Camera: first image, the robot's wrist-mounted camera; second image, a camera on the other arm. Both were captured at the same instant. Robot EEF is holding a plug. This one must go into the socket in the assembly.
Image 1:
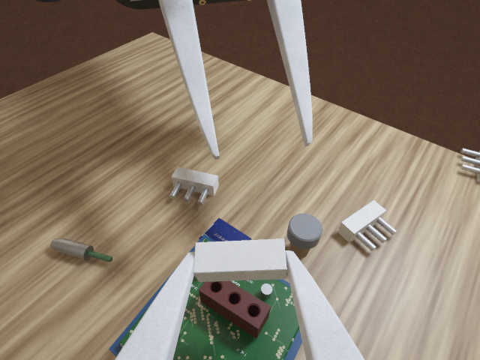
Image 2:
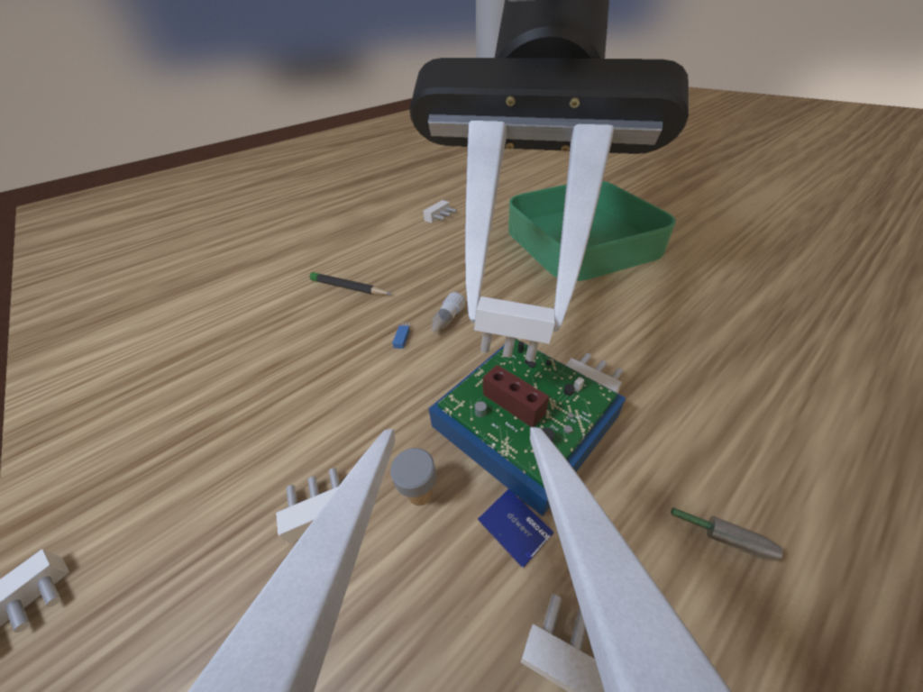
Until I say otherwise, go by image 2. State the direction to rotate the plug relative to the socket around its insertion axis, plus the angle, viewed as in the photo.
clockwise, 32°

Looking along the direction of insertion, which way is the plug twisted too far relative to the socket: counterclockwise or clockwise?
counterclockwise

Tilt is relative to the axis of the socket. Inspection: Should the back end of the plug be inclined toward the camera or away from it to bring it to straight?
The back end should be inclined 9° toward the camera.

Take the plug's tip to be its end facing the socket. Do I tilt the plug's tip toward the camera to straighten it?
No.
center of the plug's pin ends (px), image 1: (245, 276)
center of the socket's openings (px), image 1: (234, 298)
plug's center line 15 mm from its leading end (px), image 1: (242, 265)
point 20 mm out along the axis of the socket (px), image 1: (234, 281)
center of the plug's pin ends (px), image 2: (507, 354)
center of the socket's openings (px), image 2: (514, 386)
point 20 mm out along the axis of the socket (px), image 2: (516, 362)
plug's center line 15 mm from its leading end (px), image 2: (512, 330)
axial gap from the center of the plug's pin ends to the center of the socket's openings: 25 mm
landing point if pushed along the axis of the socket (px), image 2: (506, 385)
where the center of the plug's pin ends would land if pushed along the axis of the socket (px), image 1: (243, 297)
